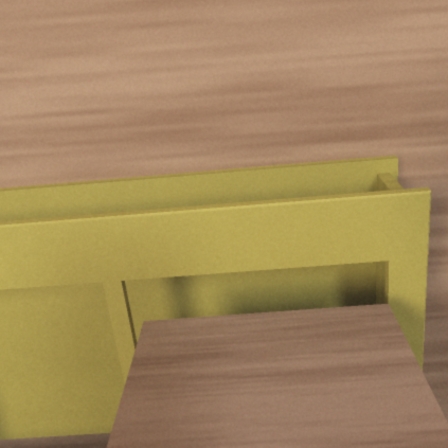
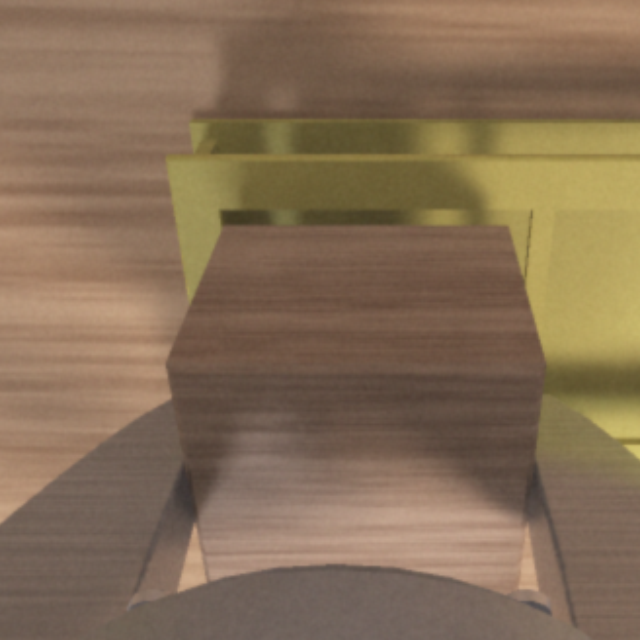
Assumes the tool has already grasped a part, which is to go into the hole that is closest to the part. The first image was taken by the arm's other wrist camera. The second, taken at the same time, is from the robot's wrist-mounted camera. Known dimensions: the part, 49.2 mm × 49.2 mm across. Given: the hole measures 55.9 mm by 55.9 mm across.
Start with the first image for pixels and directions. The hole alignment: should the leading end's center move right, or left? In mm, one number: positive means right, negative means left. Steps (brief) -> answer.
Leading end at (272, 401), hole at (263, 375)
Gap along the axis ≈ 4.2 mm
Pushed straight in, it lands at (271, 384)
Its miss has a component of 7.1 px right
Scale that way ≈ 4.38 px/mm
Offset = 7.1 / 4.38 = 1.6 mm
Final answer: -1.6
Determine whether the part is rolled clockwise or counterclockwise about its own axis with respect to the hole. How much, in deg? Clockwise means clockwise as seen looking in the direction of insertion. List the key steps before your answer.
Across its leading end, its midline runs from (166, 408) to (380, 394)
Matched to the hole, that would run from (166, 408) to (380, 394)
So it's rolled about 0°
Final answer: 0 degrees
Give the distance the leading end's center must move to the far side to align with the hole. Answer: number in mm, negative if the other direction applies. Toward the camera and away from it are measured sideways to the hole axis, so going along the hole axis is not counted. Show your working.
The first image: leading end at (272, 401), hole at (263, 375)
The second image: leading end at (368, 338), hole at (377, 338)
Let g be the gap along the axis, d the offset away from the first image's camera, and s the offset to the right in the first image
s ≈ 1.6 mm
In the first image it looks 5.0 mm out along the axis: 0.74 g + 0.68 d - 0.01 s = 5.0
In the second image it looks 0.2 mm out along the axis: 0.58 g - 0.82 d + 0.03 s = 0.2
Solving: g = 4.2 mm, d = 2.8 mm
Final answer: -2.8
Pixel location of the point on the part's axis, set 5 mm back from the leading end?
(274, 423)
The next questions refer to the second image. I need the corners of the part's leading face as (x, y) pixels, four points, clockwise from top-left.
(230, 227), (501, 227), (485, 433), (255, 433)
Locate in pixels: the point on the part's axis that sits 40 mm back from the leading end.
(360, 498)
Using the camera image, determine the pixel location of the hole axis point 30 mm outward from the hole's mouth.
(374, 444)
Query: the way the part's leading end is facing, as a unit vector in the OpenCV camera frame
[0.00, -0.51, 0.86]
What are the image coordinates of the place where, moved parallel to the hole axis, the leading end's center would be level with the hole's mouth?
(369, 326)
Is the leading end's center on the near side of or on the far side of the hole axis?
Near side
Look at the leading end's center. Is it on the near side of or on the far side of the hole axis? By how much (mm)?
Near side, 2.7 mm
